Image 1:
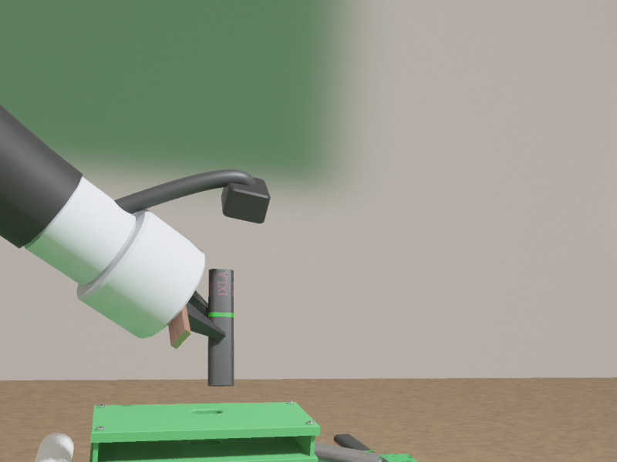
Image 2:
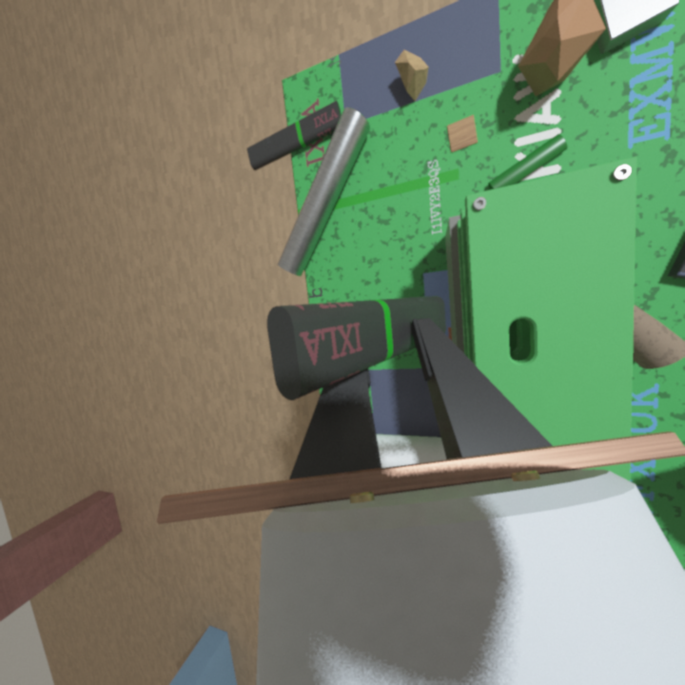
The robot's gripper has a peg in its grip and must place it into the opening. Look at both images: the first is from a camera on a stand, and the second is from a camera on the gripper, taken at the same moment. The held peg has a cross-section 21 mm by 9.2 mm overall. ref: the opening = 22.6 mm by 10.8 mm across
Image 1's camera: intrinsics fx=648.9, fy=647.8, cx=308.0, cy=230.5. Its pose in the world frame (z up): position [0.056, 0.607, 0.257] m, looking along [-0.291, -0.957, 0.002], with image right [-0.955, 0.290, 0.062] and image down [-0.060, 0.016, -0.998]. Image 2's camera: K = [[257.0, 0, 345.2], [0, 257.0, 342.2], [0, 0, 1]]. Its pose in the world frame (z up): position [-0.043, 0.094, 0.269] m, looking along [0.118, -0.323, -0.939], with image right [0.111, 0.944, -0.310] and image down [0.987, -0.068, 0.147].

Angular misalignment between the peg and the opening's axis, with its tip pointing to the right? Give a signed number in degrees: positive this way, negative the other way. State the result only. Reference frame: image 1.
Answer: 3

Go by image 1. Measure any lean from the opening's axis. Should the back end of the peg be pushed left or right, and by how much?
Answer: Right, 3°

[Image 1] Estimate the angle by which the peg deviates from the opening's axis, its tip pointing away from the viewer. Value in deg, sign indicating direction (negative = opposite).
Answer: -20

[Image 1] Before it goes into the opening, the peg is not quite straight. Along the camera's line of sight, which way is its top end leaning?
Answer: Away from the camera

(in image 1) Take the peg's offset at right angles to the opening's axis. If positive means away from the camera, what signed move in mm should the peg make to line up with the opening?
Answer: -41.5 mm

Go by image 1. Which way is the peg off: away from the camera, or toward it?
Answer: away

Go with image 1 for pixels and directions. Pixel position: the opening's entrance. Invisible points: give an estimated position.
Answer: (206, 411)

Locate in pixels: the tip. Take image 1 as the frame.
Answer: (220, 385)

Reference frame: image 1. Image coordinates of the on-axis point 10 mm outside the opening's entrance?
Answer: (207, 397)

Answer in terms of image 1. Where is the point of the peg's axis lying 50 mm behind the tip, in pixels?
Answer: (221, 323)

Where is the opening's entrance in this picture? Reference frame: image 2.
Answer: (522, 341)

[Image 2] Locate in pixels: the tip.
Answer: (436, 317)

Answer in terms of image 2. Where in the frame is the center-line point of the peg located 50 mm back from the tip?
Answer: (386, 329)

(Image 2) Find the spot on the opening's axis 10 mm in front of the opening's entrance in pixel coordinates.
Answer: (529, 344)

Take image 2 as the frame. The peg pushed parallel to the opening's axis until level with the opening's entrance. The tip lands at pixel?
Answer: (435, 316)

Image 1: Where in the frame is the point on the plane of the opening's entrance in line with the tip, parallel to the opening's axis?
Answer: (220, 397)

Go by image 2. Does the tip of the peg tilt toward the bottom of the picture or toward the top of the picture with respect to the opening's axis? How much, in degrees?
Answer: Up, 2 deg

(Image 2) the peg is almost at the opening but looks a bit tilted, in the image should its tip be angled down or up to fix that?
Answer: its tip should be angled down.
